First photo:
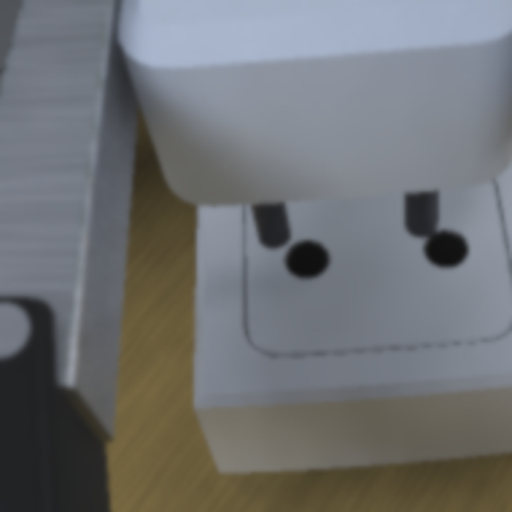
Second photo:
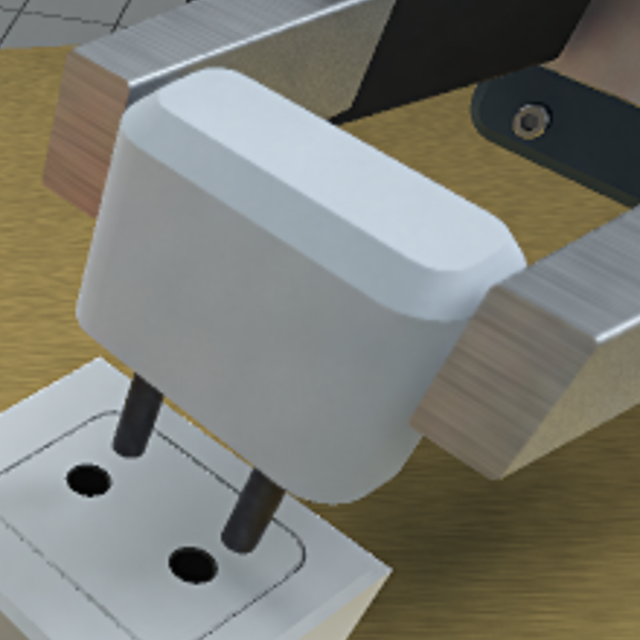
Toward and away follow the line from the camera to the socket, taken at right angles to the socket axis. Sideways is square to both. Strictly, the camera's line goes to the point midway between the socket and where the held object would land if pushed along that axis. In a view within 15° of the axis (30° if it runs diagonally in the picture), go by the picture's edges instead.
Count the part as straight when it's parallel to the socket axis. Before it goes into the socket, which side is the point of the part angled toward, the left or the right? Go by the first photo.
It's angled toward the right.

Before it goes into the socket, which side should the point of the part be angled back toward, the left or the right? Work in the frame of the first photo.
It should be angled back toward the left.

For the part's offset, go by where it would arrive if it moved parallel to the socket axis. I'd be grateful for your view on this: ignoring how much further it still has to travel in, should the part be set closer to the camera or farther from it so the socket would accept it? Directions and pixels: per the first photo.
farther

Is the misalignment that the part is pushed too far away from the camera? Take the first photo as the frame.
No

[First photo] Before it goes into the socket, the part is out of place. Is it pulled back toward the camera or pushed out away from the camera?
Pulled back

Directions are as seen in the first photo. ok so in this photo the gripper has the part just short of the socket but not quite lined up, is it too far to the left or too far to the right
too far to the left
